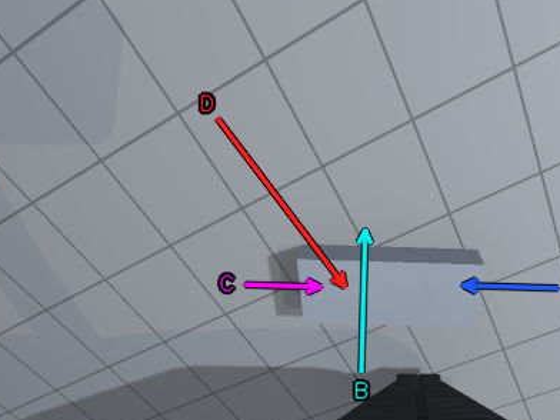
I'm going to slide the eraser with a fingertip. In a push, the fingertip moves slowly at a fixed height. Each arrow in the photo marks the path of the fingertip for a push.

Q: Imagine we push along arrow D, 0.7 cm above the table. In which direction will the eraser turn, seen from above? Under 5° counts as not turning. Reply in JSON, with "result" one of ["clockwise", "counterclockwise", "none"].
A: {"result": "counterclockwise"}
